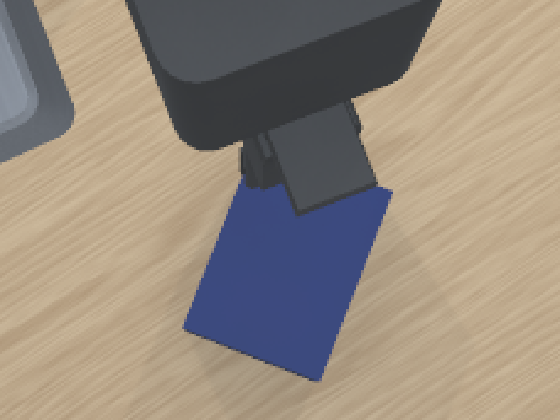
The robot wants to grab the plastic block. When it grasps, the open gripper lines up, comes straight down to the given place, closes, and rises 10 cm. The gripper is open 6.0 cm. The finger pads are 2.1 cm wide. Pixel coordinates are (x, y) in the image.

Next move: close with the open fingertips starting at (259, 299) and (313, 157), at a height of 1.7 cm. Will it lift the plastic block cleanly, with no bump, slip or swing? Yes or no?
No
